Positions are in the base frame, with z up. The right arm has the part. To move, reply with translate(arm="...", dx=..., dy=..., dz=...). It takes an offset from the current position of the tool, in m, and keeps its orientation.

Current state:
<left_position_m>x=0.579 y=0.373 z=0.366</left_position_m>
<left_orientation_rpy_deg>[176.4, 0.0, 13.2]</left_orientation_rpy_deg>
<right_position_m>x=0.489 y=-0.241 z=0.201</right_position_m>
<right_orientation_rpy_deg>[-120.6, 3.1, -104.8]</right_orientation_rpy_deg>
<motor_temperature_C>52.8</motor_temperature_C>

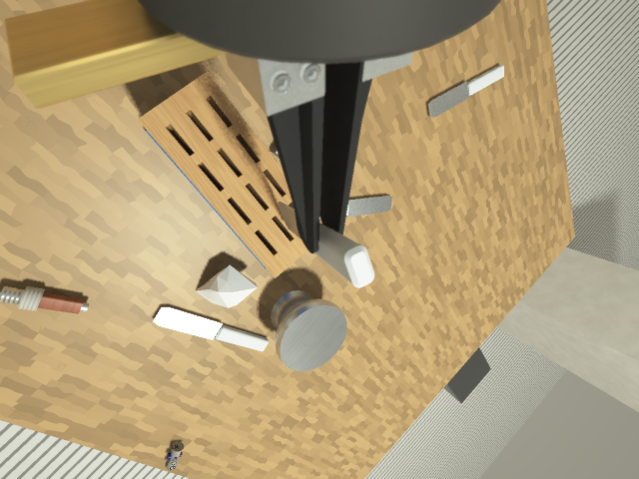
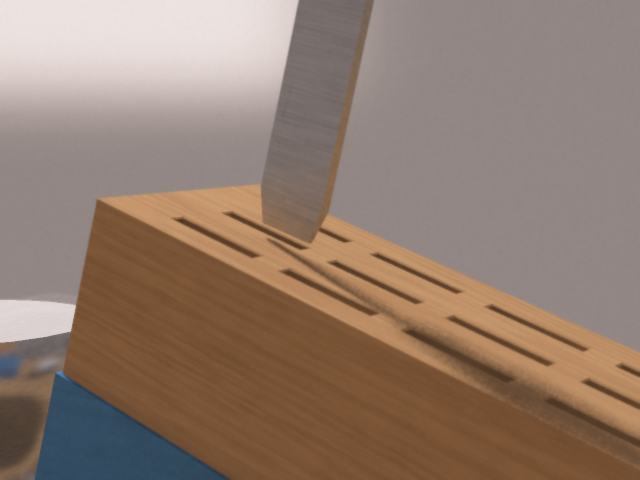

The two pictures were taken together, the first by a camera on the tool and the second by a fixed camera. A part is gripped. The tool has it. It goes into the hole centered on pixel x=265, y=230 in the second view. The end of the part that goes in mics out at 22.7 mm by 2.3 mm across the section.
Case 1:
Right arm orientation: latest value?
[-120.6, 3.1, -104.8]
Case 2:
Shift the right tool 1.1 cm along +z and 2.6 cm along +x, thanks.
translate(arm="right", dx=0.026, dy=0.000, dz=0.011)
